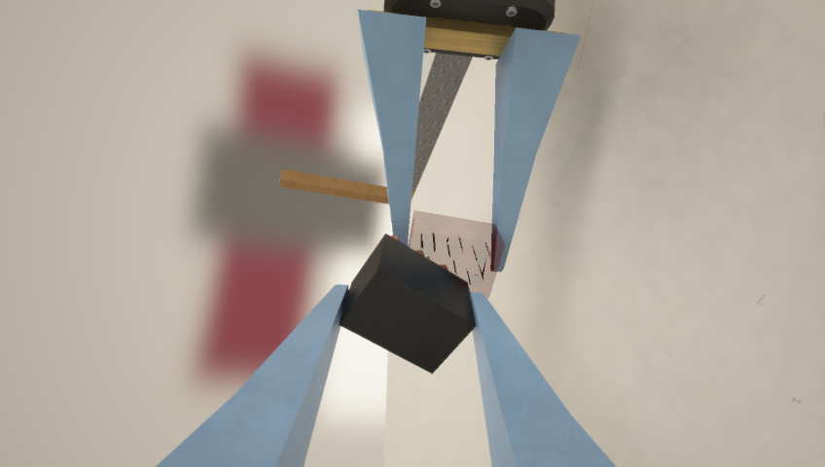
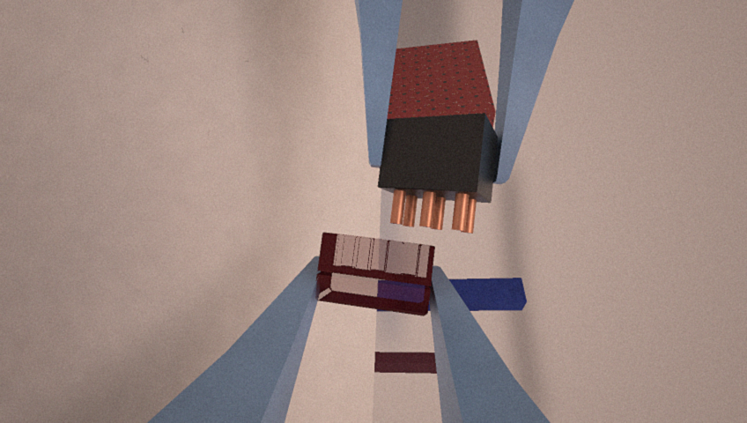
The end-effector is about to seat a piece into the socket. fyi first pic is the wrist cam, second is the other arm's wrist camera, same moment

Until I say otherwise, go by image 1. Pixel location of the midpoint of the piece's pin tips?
(410,265)
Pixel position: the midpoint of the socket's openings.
(452,265)
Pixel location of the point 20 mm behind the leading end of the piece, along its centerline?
(408,292)
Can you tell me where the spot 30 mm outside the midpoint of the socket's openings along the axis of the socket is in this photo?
(459,306)
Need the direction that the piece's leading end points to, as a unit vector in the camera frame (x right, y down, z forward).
[0.02, -0.41, 0.91]
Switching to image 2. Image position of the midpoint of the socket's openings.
(380,238)
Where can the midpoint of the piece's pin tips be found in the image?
(431,228)
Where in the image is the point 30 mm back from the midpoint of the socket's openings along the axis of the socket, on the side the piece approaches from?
(390,162)
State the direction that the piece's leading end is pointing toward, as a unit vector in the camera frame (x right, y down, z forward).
[-0.13, 0.99, -0.07]
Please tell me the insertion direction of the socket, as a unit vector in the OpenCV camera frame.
[-0.12, 0.99, -0.07]
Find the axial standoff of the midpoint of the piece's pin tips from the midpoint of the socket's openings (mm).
6
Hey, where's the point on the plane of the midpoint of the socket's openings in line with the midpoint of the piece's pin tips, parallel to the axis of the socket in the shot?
(429,245)
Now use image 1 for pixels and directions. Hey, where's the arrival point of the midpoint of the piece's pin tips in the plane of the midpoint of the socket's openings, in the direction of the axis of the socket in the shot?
(410,258)
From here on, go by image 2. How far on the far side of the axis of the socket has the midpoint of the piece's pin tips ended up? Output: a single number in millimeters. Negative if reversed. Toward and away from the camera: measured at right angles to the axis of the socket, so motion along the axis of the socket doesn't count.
0
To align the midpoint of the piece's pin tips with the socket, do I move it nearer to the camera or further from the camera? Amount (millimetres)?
0 mm
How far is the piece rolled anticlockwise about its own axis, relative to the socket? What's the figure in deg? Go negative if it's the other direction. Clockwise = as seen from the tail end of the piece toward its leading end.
-24
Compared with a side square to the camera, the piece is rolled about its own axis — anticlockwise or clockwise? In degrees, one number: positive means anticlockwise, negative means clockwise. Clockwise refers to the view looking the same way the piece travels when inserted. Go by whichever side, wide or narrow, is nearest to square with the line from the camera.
-20
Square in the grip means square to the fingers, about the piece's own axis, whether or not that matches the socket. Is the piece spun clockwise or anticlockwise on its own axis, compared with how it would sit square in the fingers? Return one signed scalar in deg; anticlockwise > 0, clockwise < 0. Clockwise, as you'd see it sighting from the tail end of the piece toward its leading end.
-30
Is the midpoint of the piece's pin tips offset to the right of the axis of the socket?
Yes
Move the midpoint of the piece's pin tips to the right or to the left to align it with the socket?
Left
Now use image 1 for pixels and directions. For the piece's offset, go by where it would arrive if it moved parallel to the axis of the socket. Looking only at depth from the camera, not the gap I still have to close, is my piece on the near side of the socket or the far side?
It's on the near side.
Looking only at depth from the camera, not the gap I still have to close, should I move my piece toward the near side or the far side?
Toward the far side.
